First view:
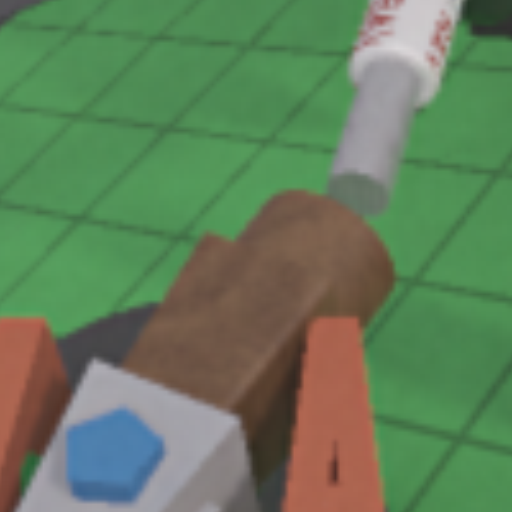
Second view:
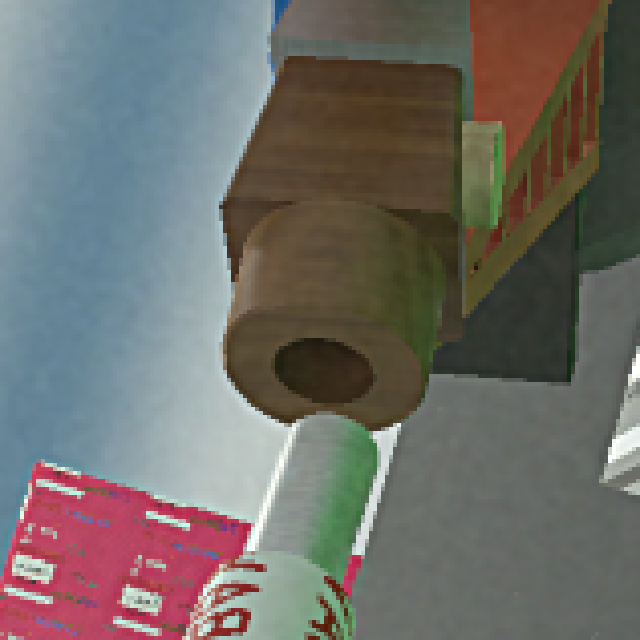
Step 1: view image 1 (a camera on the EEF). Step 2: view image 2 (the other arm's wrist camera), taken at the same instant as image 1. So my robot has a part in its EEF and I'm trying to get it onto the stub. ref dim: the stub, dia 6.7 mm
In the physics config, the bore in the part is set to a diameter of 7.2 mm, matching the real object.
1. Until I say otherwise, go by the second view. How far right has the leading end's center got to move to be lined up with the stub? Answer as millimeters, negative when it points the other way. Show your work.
Leading end at x=323, y=371, stub at x=331, y=453
Gap along the axis ≈ 9.3 mm
Pushed straight on, it lands at x=298, y=444
Its miss has a component of 34.3 px left
Scale that way ≈ 14.69 px/mm
Offset = 34.3 / 14.69 = 2.3 mm
Final answer: +2.3
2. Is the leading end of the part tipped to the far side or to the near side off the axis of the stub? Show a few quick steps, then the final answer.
Leading end at x=323, y=371
30 mm back along its center line: x=384, y=76
If it were straight, that would be at x=393, y=171
The difference has a component of 94.2 px to the near side
At about 11.31 px/mm, that's 94.2 / 11.31 = 8.3 mm
Its tail end leans asin(8.3 / 30) = 16° that way, so its leading end points to the far side
Final answer: far side
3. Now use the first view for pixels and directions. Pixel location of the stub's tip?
x=357, y=195
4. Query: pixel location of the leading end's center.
x=329, y=247
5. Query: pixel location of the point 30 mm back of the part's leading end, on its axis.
x=151, y=479
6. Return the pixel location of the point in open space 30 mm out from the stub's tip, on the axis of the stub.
x=284, y=435
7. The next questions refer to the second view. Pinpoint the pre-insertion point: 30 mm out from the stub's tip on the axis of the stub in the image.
x=403, y=236
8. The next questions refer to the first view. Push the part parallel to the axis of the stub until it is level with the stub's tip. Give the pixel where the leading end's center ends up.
x=350, y=179
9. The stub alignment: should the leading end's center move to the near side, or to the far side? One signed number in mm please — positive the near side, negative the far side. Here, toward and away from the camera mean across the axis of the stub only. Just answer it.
-2.0
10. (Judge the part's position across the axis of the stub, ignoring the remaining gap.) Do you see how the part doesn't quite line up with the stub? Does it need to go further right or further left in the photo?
It needs to go further right.
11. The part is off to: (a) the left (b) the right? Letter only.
a
